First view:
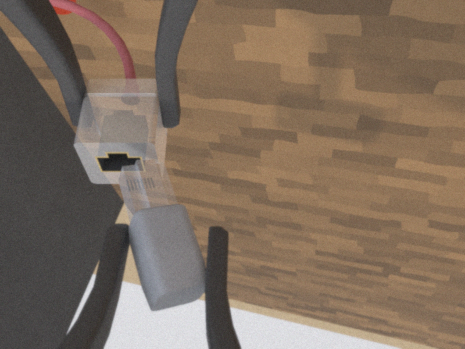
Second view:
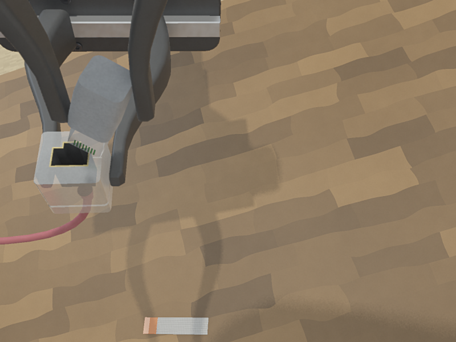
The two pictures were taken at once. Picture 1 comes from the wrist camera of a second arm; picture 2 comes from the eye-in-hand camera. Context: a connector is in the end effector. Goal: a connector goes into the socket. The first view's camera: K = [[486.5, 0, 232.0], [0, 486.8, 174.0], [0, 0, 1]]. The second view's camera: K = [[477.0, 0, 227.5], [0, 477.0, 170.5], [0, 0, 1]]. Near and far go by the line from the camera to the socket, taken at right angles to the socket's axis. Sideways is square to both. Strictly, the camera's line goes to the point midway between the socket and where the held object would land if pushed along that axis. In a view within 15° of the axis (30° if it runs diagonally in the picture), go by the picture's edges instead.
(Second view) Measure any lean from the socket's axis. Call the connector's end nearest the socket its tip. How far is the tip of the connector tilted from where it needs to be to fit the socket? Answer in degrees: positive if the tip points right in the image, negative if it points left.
-17°
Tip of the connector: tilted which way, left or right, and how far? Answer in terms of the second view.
17° to the left
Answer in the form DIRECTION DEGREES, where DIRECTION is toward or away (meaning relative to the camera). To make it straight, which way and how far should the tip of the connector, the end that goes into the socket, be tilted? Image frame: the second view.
toward 11
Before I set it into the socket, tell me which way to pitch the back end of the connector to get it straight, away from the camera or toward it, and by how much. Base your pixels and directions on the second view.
Away from the camera by 11°
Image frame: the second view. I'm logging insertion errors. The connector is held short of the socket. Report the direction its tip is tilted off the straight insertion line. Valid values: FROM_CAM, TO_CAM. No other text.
FROM_CAM
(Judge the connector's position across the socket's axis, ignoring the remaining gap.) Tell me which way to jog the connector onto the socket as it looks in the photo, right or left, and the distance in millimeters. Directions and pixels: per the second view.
Left, 7.1 millimeters
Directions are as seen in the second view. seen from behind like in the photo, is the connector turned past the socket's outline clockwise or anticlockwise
clockwise
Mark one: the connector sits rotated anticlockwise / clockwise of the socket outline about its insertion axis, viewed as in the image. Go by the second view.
clockwise
